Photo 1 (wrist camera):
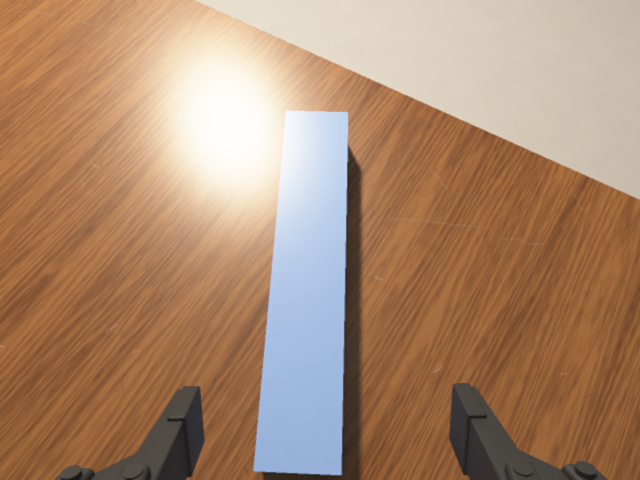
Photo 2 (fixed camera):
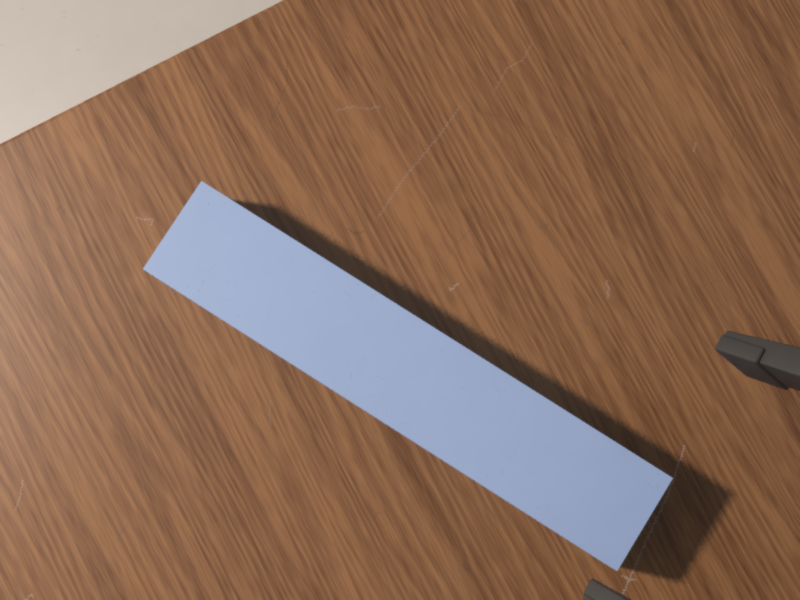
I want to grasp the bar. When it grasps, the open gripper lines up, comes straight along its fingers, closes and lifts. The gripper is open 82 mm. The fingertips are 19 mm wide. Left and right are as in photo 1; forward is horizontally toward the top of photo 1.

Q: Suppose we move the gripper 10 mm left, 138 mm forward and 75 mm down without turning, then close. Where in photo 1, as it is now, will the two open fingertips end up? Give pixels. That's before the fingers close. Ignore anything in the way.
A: (241, 182) and (377, 180)

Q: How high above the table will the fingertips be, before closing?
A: 43 mm

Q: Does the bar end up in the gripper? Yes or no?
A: No
